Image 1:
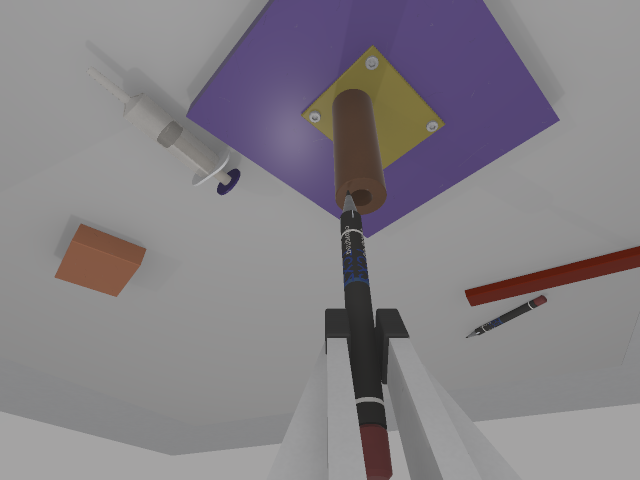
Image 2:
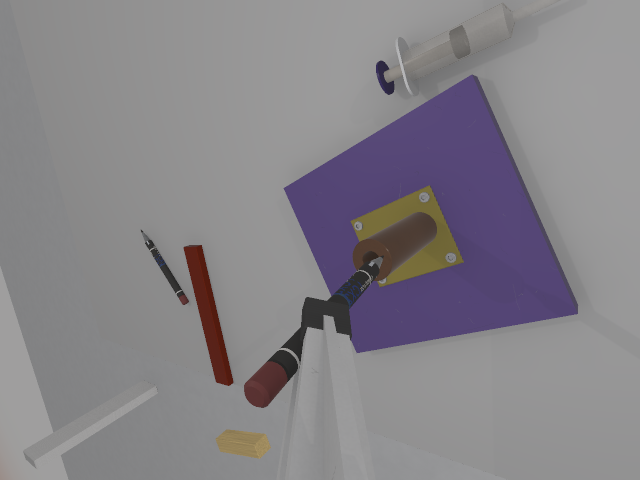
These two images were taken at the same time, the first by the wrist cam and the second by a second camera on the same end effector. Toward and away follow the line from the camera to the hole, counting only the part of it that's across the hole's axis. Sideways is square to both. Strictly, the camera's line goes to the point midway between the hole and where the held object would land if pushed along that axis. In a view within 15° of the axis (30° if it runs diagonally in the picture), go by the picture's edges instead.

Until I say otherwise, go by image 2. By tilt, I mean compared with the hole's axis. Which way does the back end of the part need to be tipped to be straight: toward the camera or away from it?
The back end needs to be tipped away from the camera.
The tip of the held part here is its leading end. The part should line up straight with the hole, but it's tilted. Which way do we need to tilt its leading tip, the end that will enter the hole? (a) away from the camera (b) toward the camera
b
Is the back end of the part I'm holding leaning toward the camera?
Yes.
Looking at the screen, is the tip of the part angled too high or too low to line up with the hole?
Too high
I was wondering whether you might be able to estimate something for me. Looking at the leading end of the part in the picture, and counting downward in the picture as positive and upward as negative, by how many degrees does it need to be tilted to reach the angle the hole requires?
+6°
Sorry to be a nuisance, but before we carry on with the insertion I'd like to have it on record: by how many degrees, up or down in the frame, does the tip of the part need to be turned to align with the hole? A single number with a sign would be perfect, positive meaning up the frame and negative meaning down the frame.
-6°
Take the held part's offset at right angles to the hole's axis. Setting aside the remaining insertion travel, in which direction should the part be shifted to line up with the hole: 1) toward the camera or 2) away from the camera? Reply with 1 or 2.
2
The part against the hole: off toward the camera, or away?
toward the camera
